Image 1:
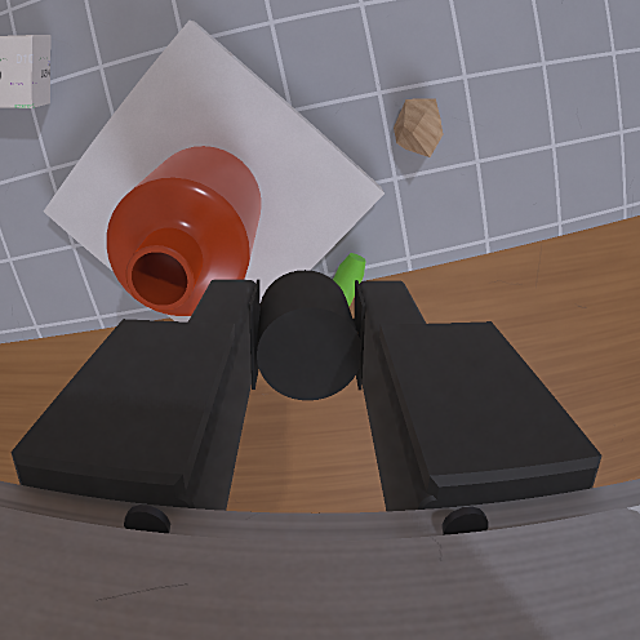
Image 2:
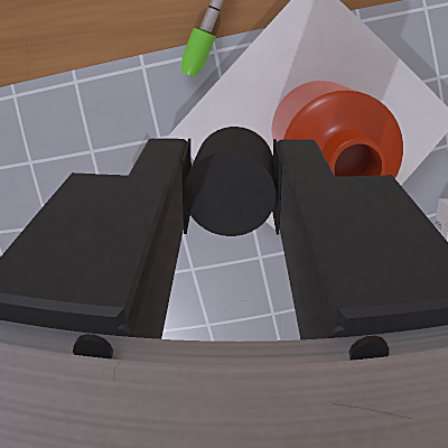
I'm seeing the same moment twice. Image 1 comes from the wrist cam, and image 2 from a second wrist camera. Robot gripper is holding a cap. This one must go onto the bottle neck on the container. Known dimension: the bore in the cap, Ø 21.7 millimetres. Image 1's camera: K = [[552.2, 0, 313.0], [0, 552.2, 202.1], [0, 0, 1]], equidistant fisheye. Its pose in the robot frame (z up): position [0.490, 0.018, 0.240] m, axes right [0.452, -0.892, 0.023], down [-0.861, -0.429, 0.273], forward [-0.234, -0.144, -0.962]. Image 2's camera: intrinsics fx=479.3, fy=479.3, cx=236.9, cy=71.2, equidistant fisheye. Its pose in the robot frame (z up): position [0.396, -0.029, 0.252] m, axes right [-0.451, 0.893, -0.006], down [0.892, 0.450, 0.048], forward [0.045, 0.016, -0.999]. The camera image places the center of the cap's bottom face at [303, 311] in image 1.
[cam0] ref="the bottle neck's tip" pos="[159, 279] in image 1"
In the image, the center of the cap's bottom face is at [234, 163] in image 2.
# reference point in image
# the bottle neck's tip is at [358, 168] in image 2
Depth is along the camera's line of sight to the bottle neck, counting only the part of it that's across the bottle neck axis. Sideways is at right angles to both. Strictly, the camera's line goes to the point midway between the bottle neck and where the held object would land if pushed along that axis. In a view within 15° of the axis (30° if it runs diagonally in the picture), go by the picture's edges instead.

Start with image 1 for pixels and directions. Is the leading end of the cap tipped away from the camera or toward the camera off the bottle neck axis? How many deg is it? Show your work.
Leading end at [303, 311]
20 mm back along its center line: [308, 343]
If it were straight, that would be at [304, 348]
The difference has a component of 6.5 px toward the camera
At about 3.6 px/mm, that's 6.5 / 3.6 = 1.8 mm
Its back end leans asin(1.8 / 20) = 5° that way, so its leading end points away from the camera
Answer: Away, 5 degrees

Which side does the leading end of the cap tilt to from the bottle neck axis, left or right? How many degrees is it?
Left, 1 degree
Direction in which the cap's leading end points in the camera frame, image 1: [-0.07, -0.19, 0.98]
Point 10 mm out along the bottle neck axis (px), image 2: [365, 175]
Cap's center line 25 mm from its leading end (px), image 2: [229, 192]
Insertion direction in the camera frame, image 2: [0.01, -0.05, 1.00]
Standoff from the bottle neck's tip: 10.3 mm
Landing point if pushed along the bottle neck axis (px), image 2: [235, 156]
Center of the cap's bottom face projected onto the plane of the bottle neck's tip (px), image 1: [303, 295]
